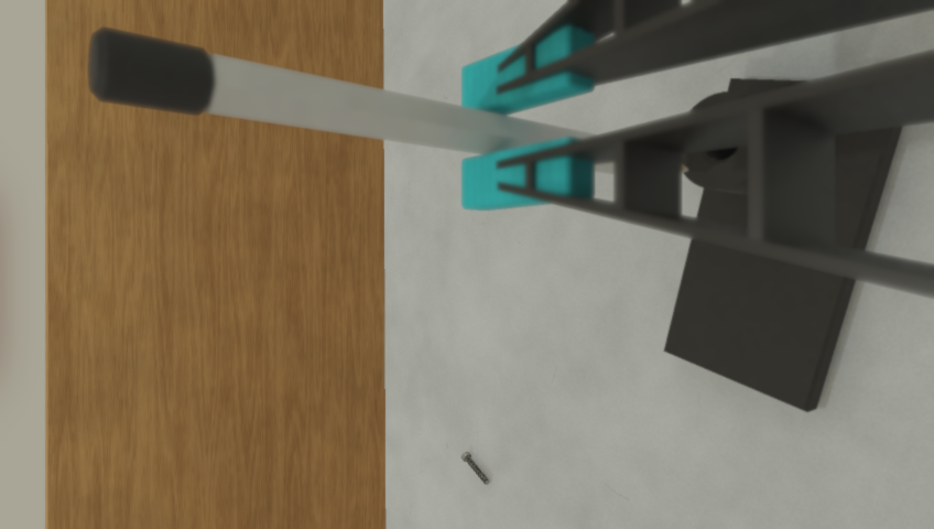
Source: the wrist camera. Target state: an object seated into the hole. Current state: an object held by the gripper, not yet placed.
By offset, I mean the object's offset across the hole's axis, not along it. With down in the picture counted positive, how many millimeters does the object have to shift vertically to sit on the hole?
-9 mm

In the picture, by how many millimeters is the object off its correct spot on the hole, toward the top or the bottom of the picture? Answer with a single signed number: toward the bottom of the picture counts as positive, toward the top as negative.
+9 mm

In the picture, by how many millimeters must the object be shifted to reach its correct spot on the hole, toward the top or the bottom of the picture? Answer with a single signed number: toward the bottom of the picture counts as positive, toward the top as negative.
-9 mm

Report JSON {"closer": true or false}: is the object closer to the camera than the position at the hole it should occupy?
{"closer": false}

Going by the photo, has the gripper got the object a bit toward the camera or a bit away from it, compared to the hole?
A bit away from the camera, 7 mm.

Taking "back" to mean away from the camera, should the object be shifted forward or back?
forward
